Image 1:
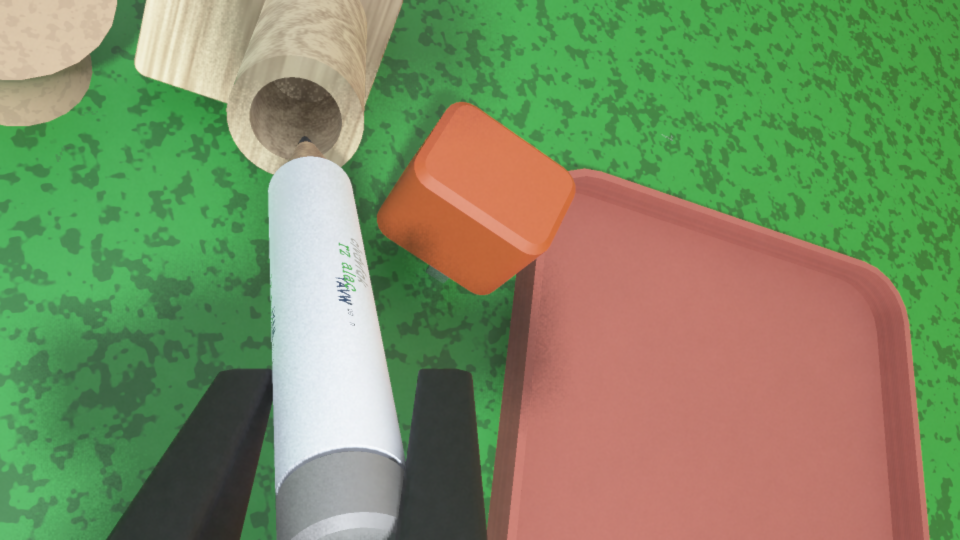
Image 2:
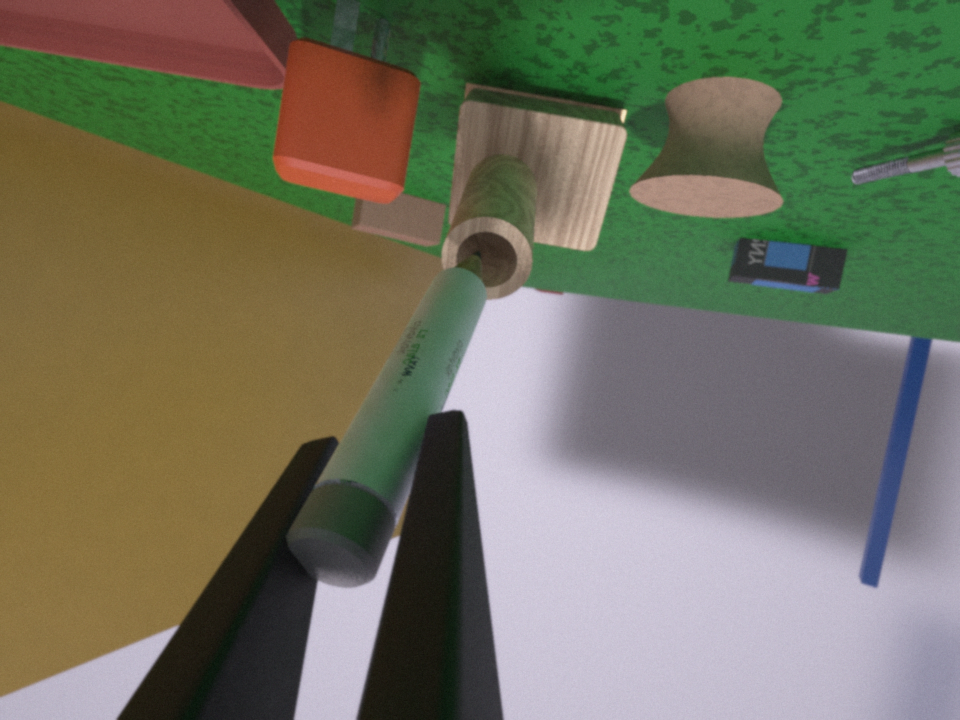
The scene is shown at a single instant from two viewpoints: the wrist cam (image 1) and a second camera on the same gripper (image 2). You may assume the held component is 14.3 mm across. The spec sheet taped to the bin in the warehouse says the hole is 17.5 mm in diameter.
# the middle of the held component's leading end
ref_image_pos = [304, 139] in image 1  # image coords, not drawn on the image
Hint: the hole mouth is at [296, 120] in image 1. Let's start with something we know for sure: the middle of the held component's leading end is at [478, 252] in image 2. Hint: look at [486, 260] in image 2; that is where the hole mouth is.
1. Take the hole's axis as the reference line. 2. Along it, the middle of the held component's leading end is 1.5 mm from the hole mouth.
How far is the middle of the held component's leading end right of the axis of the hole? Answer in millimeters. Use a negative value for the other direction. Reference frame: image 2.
-2.8
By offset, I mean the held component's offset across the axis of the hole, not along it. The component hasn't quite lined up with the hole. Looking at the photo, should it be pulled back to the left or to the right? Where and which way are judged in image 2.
It should be pulled back to the right.
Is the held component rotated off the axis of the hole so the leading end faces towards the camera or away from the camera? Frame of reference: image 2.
towards
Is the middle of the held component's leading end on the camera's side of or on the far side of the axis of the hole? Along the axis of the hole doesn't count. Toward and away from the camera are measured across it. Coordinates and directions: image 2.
camera's side
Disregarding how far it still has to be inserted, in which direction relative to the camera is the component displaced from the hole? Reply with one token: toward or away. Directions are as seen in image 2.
toward
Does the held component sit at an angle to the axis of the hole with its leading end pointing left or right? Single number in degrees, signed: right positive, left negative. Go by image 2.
6
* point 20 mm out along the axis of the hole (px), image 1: [286, 168]
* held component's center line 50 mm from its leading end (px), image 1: [321, 287]
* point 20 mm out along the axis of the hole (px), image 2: [479, 295]
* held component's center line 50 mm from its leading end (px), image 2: [425, 361]
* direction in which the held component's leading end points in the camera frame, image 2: [0.22, -0.61, 0.76]
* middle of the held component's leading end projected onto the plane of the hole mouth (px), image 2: [478, 250]
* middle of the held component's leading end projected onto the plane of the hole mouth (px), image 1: [305, 136]
